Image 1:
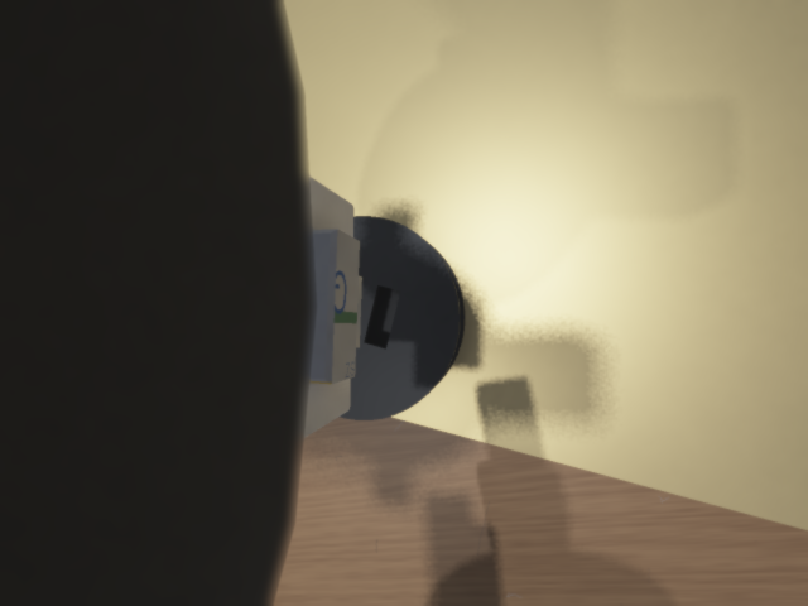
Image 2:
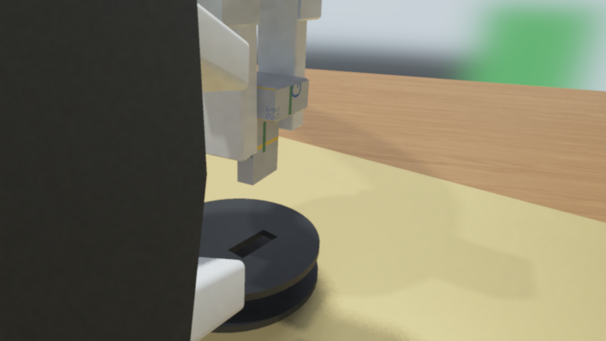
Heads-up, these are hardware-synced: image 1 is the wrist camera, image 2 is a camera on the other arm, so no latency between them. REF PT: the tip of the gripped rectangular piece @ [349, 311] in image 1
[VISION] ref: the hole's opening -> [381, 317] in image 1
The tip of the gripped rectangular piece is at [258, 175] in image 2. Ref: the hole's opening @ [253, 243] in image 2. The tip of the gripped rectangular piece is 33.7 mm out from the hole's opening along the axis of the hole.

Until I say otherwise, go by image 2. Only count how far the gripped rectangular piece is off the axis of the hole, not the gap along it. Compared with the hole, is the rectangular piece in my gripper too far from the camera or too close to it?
It's too far from the camera.
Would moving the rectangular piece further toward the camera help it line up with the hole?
Yes
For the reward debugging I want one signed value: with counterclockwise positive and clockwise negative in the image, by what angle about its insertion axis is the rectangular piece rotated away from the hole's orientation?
14°
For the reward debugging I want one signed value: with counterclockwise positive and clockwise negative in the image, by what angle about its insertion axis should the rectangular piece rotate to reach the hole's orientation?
-14°
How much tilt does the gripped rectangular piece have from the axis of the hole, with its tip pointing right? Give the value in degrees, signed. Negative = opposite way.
-1
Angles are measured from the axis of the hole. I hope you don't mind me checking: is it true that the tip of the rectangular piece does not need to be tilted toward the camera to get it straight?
Yes
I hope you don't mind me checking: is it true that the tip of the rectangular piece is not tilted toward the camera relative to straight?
No
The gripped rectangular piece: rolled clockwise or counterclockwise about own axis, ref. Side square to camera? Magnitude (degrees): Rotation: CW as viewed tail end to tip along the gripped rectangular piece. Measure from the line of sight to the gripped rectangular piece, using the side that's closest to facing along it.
clockwise, 30°
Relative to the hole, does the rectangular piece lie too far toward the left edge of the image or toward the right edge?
It lies too far toward the right edge.
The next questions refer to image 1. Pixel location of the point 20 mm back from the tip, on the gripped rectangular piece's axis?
[317, 309]
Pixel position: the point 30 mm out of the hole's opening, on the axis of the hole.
[350, 318]
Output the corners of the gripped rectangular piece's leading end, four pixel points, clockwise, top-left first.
[339, 277], [362, 277], [359, 347], [336, 346]
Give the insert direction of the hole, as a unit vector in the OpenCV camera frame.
[0.27, 0.02, 0.96]
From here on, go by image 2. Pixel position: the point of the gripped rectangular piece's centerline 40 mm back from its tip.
[260, 82]
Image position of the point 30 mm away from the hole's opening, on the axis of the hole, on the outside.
[253, 184]
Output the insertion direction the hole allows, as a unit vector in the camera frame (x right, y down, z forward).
[-0.04, 0.92, 0.40]
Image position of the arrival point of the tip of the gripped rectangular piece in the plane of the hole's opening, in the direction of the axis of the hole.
[258, 241]
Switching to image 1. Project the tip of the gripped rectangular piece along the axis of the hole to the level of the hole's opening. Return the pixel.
[384, 311]
